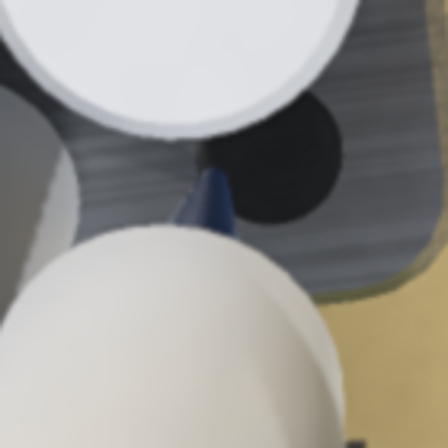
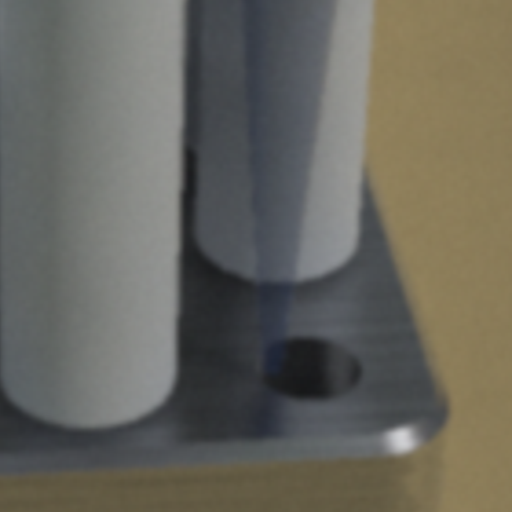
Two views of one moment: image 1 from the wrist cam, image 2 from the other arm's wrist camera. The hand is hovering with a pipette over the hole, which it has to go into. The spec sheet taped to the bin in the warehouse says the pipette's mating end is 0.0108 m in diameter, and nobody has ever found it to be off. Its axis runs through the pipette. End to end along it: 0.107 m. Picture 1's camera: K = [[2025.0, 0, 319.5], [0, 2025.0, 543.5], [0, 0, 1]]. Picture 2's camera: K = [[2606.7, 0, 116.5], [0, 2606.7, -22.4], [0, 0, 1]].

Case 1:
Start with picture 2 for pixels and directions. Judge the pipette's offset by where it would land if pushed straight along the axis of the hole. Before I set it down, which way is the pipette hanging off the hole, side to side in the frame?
Left
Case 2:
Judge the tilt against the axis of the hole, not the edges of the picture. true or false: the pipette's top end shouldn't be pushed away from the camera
true
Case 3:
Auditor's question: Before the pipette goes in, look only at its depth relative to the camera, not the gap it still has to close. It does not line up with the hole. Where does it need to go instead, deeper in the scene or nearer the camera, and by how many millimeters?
Deeper in the scene, 2.2 mm
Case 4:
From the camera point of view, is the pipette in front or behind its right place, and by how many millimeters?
In front, 2.2 mm
